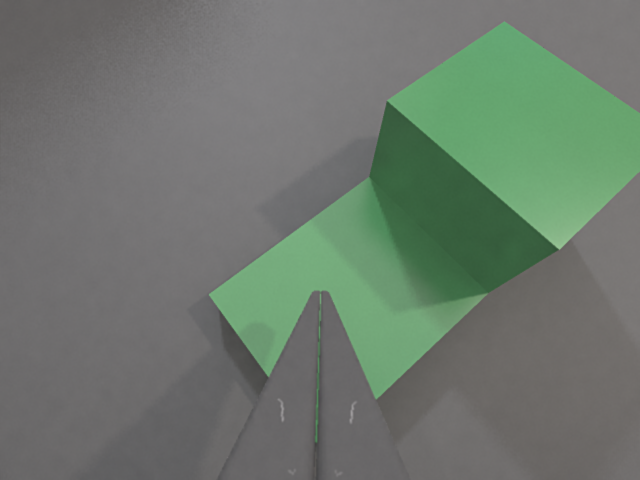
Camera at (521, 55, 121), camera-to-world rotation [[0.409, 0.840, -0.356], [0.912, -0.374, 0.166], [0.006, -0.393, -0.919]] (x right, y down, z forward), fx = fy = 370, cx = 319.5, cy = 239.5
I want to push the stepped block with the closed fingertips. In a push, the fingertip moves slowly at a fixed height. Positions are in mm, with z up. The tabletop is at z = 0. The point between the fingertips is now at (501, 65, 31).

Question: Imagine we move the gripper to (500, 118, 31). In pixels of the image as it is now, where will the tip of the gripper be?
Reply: (495, 216)

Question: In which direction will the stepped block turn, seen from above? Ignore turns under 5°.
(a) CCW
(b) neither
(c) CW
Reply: a

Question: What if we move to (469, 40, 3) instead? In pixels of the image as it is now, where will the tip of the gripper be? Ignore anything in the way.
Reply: (213, 263)

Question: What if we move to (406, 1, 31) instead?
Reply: (7, 108)

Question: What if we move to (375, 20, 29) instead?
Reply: (56, 29)
